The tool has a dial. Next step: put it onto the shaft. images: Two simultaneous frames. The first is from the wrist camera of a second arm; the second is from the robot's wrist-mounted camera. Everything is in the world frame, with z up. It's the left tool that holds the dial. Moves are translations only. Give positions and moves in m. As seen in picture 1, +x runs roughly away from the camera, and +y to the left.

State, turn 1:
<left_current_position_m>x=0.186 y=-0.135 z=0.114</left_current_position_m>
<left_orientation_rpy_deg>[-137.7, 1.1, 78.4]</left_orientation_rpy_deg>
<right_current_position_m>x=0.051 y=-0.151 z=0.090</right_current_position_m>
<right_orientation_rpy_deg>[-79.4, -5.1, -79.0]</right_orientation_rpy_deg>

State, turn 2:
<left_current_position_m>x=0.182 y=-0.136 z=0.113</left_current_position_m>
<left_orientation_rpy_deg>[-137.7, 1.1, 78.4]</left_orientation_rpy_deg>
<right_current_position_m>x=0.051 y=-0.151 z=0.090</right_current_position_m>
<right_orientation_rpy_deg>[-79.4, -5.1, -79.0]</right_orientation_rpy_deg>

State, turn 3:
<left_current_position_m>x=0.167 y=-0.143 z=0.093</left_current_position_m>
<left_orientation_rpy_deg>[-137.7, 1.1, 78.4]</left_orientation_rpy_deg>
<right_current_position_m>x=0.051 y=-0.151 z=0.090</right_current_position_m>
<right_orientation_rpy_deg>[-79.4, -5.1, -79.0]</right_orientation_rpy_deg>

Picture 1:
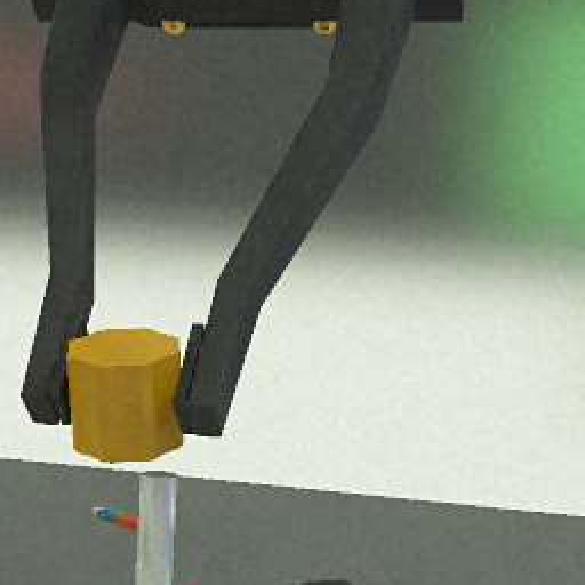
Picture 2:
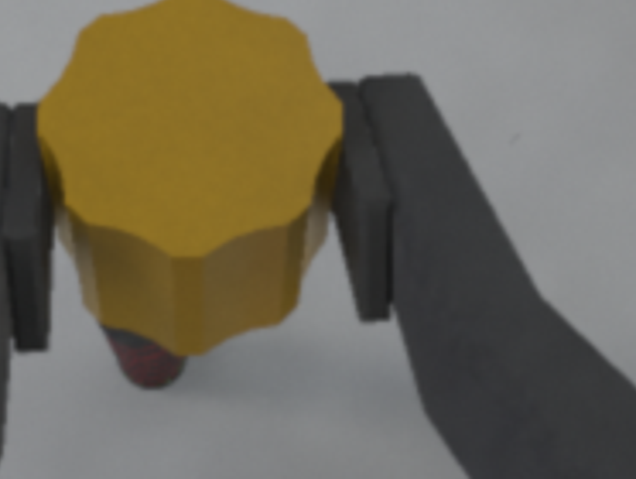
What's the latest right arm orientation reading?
[-79.4, -5.1, -79.0]

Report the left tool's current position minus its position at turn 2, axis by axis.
x=-0.015 y=-0.007 z=-0.020
